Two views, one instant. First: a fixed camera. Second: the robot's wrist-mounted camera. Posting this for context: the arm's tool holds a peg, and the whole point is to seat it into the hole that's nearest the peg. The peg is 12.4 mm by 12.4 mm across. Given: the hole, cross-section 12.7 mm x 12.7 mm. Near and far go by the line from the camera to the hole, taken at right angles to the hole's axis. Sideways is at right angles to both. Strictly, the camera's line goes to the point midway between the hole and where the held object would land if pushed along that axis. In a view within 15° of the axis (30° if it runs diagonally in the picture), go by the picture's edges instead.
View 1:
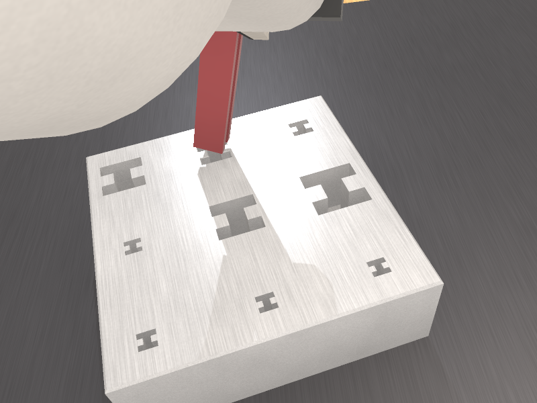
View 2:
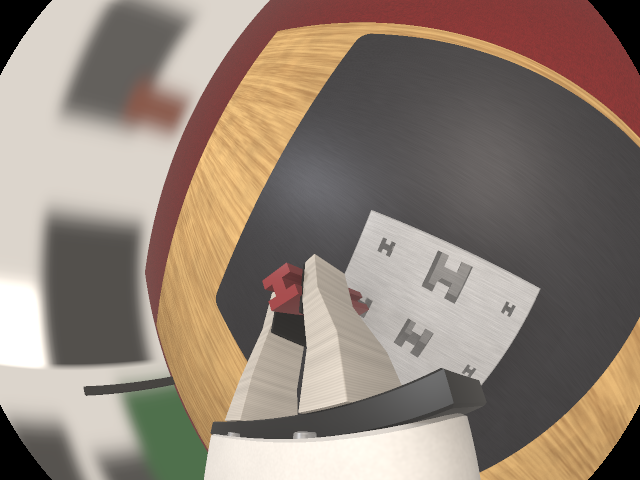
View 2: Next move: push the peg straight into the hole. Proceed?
No. Swing the peg's back end 11° toward the bottom of the picture and 11° away from the viewer, pivoting on its tip. Roll it 28° anticlockwise, as seen from its back end. Then slide it straight in.
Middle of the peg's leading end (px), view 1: (211, 142)
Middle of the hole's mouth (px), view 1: (213, 151)
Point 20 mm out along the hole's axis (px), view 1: (205, 113)
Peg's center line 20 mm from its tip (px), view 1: (216, 101)
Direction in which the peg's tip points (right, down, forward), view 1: [-0.16, 0.73, 0.66]
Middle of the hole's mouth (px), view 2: (359, 304)
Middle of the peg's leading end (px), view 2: (356, 305)
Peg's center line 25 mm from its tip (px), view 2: (338, 301)
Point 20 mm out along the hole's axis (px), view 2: (343, 310)
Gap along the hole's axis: 5.0 mm
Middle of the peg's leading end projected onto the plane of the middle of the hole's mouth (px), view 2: (359, 304)
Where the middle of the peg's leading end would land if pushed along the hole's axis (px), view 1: (213, 151)
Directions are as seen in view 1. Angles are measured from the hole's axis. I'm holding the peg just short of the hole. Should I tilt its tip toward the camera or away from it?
Away from the camera.
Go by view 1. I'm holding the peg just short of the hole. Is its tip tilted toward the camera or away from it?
Toward the camera.
